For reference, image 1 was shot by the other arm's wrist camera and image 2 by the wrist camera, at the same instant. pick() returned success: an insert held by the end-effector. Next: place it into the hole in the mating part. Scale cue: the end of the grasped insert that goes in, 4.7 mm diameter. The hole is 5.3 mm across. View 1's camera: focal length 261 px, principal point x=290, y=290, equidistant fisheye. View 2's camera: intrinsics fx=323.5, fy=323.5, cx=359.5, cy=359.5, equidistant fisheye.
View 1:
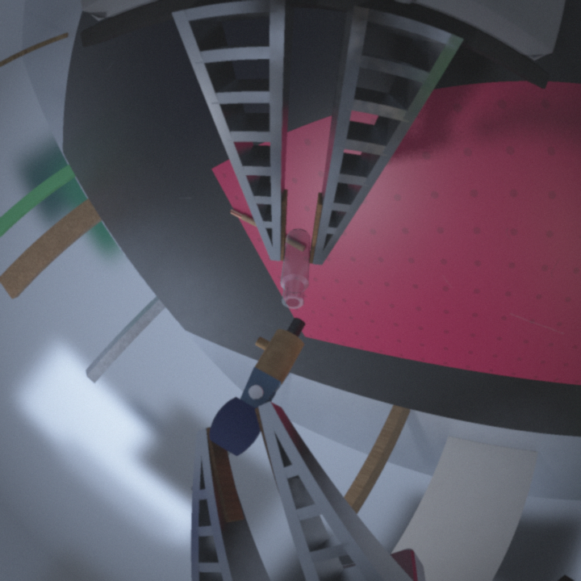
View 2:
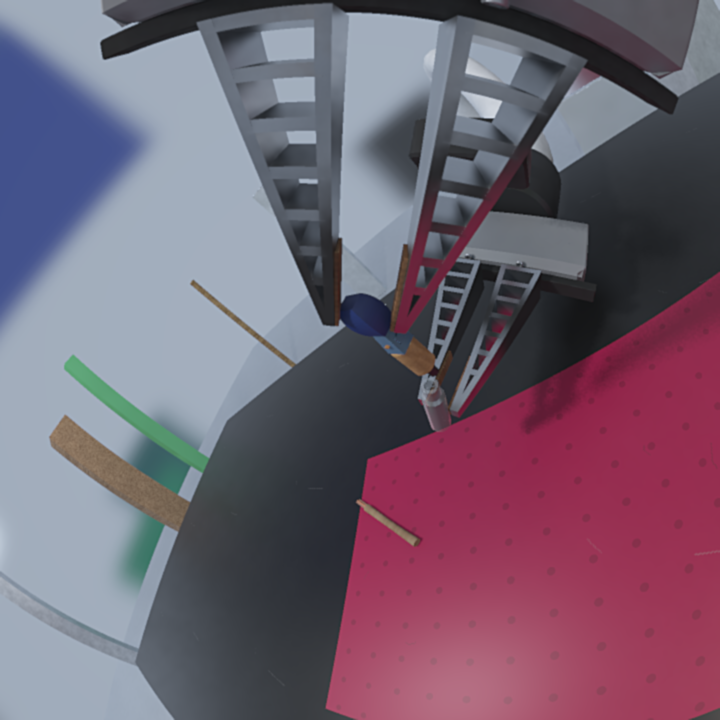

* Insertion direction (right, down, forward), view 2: [0.33, 0.59, 0.74]
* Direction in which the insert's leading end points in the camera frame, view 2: [0.71, 0.49, 0.51]
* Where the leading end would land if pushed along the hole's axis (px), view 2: x=437, y=383
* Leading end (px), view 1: x=299, y=321
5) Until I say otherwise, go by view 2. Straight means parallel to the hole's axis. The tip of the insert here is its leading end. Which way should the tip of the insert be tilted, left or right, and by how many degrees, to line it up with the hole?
Left, 25 degrees
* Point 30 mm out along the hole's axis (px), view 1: x=286, y=377
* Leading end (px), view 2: x=434, y=372
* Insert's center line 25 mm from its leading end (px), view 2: x=396, y=341
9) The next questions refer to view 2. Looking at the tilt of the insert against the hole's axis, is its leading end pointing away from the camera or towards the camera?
Towards
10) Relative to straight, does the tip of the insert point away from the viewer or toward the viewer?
toward
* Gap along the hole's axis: 9 mm
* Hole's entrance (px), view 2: x=429, y=385
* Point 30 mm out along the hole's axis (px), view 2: x=416, y=343
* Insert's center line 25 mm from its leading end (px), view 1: x=264, y=382
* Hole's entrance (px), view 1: x=292, y=302
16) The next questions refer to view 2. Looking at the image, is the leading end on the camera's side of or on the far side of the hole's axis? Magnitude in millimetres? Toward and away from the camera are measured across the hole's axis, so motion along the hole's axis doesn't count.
0 mm
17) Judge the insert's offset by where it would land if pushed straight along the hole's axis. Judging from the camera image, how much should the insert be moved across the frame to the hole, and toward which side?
4 mm toward the left
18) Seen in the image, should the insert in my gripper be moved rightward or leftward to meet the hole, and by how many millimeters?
Leftward, 4 mm
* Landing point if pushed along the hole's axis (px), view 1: x=301, y=300
